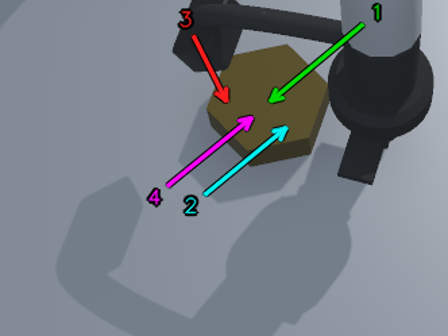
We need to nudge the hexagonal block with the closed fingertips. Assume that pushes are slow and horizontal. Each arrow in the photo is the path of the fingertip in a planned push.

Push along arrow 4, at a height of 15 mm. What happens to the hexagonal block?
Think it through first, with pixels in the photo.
The push goes from (168, 185) to (251, 118).
In the photo, it goes mostly right.
The center of mass is at (269, 105).
The push's line passes through the center of mass.
Pushing right, through the center of mass, slides it with almost no turn.
Answer: It slides along with almost no turn.
